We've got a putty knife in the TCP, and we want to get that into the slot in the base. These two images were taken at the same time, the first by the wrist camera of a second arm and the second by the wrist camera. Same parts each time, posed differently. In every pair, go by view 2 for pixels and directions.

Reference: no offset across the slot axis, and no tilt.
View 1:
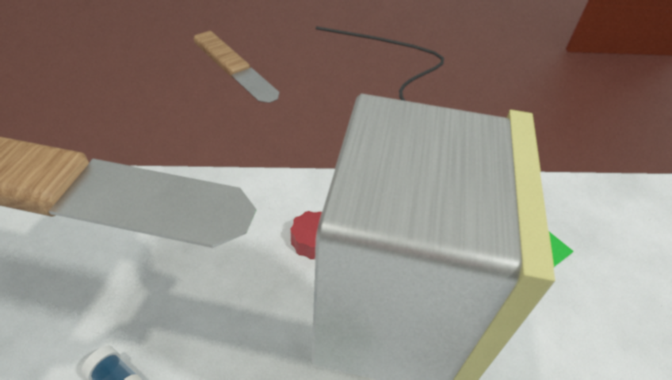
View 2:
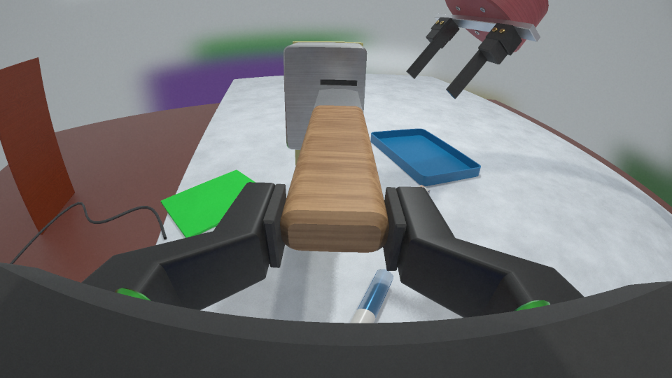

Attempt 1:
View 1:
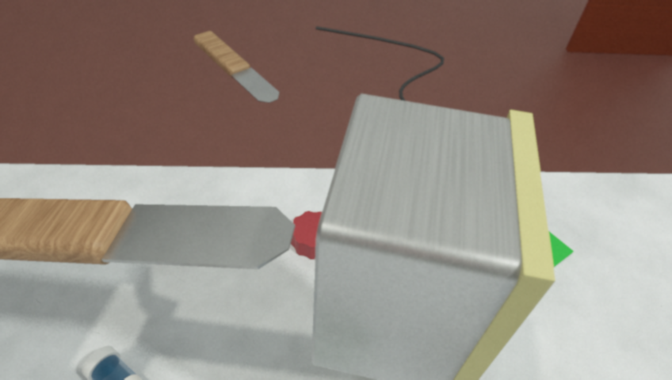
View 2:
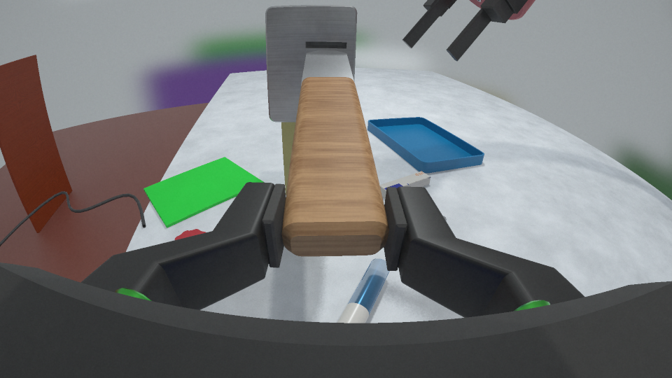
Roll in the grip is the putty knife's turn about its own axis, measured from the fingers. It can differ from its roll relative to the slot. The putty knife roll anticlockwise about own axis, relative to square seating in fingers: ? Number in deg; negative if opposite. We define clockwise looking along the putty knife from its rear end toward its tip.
0

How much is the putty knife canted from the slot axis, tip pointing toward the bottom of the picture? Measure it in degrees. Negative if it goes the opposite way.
-11

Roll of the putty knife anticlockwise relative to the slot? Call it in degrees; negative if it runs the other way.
0

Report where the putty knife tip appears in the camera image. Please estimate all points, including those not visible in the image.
(326, 50)

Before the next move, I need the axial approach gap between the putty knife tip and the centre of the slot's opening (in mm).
11 mm

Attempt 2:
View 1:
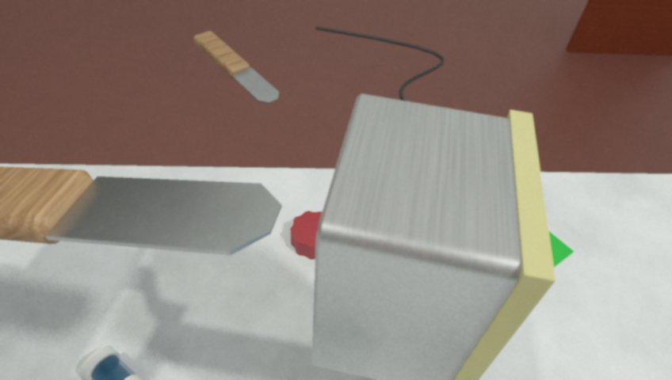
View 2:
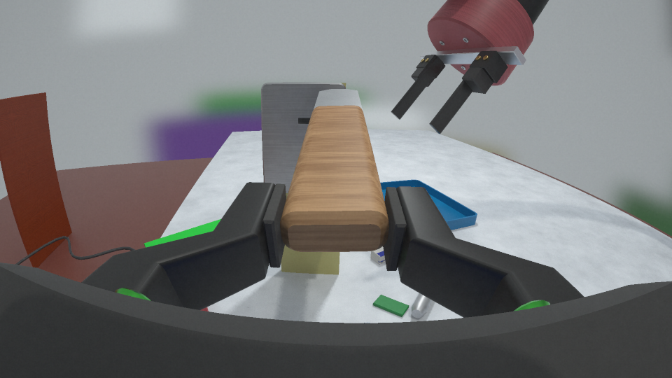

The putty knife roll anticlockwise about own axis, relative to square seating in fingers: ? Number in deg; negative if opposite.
+3

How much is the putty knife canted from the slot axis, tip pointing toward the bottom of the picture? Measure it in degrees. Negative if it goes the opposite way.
-11

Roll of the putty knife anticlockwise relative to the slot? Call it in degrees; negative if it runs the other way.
+3

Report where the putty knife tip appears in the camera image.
(338, 89)

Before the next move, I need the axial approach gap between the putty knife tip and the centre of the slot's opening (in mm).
11 mm

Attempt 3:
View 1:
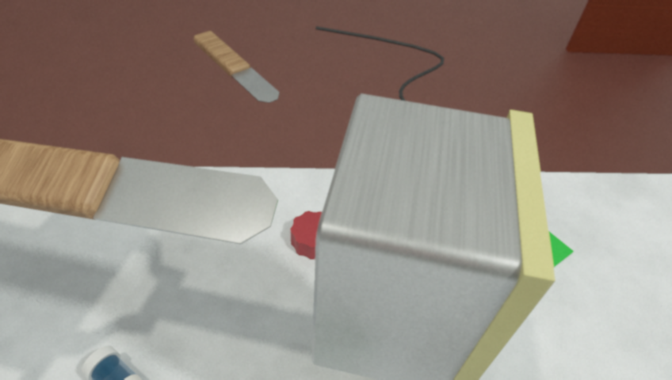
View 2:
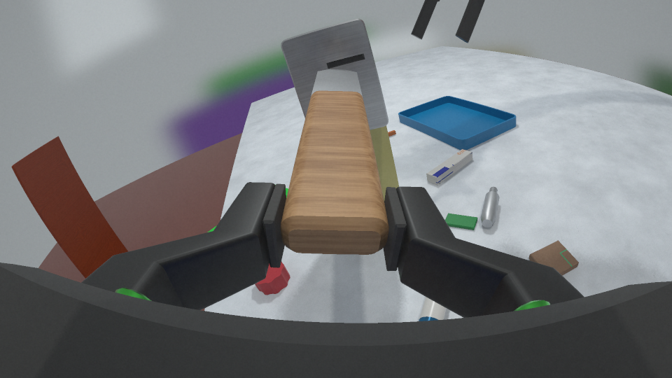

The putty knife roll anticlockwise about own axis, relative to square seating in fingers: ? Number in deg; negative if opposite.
0

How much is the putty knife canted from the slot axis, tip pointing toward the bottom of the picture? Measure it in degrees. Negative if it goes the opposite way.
-6

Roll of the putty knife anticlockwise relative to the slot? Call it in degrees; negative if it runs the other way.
-17

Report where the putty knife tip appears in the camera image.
(337, 69)

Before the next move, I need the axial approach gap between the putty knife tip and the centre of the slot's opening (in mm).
19 mm

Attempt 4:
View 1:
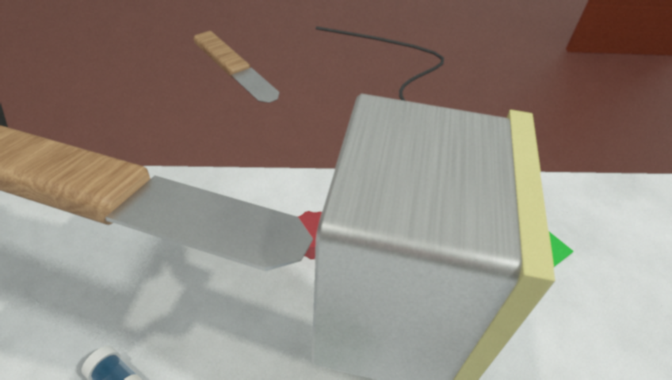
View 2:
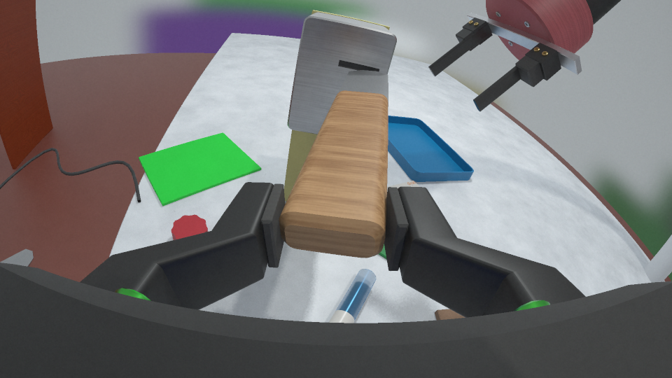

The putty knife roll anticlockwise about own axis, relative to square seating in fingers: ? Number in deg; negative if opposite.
0

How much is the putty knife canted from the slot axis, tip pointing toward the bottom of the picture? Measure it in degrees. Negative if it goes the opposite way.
0

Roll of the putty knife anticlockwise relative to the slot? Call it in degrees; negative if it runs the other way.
+10

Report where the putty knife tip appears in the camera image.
(369, 71)

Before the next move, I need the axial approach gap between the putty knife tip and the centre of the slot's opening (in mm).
5 mm
